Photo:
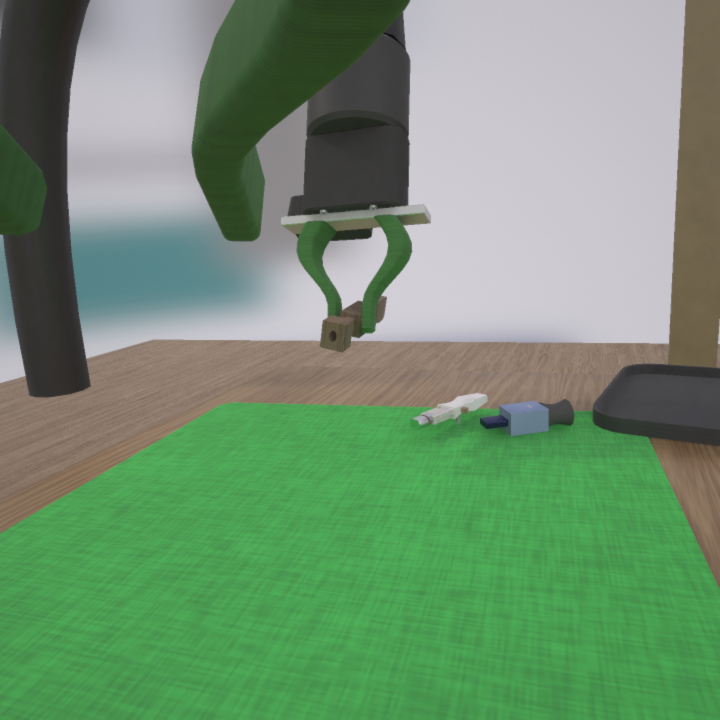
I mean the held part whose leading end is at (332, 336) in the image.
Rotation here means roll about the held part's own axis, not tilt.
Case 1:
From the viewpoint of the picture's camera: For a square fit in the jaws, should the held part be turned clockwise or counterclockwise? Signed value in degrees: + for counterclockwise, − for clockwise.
13.4
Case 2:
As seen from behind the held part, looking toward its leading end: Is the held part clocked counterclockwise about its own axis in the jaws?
yes
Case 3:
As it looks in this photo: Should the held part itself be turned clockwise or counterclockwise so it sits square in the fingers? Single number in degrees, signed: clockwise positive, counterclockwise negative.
-13.4
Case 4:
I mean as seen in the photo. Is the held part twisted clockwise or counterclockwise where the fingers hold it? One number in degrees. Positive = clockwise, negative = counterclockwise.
13.4
